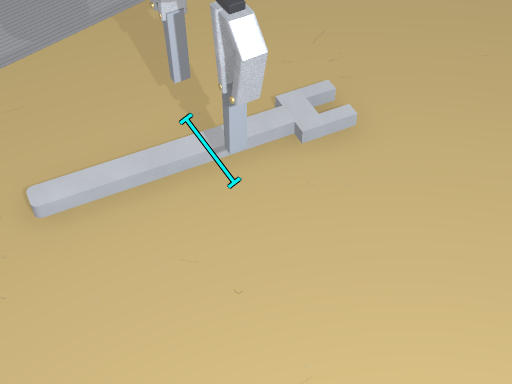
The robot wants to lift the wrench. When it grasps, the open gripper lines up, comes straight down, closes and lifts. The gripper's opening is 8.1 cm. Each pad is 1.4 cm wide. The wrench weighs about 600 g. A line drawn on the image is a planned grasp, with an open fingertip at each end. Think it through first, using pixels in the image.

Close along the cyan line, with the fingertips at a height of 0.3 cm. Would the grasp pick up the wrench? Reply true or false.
Open fingertips: [186, 118] and [234, 182]
Way in: clear.
The fingers overlap it by 0.9 cm from their tips.
Width at the pads: 2.1 cm
Once gripped, the pads press on it head-on.
Weight: about 600 g
Center of mass: [210, 144], 0.2 cm horizontally from the middle of where it's gripped
The pads can hold that.
Answer: true
